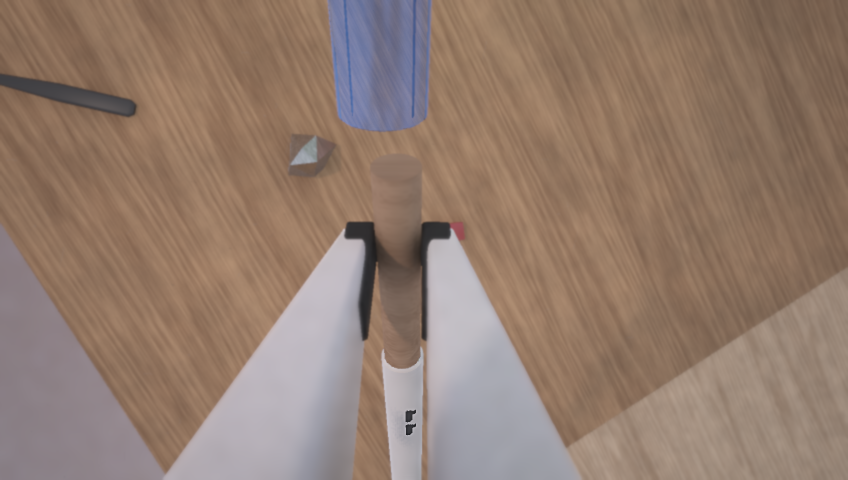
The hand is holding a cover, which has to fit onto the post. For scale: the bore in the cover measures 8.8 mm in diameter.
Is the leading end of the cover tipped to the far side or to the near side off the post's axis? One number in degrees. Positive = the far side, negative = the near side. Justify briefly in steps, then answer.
If it were straight, the cover would be seen about 66° from end-on
It's seen about 68° from end-on
Its back end leans 68 - 66 = 2° to the far side, so its leading end points to the near side
Answer: -2
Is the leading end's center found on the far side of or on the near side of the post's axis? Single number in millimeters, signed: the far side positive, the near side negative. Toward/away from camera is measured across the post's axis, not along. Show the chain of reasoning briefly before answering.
Leading end at (383, 114), post at (396, 166)
Gap along the axis ≈ 10.3 mm
Pushed straight on, it lands at (386, 176)
Its miss has a component of 9.5 px to the near side
Scale that way ≈ 3.29 px/mm
Offset = 9.5 / 3.29 = 2.9 mm
Answer: -2.9
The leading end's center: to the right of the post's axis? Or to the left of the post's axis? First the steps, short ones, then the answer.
Leading end at (383, 114), post at (396, 166)
Gap along the axis ≈ 10.3 mm
Pushed straight on, it lands at (386, 176)
Its miss has a component of 10.2 px left
Scale that way ≈ 6.27 px/mm
Offset = 10.2 / 6.27 = 1.6 mm
Answer: left
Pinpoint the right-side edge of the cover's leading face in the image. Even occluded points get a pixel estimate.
(427, 114)
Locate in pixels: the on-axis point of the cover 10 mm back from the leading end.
(381, 39)
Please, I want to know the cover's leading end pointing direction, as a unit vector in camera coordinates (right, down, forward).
[-0.03, 0.79, 0.61]
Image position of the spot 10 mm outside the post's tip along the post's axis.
(394, 107)
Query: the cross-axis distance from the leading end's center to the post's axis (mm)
3.3 mm
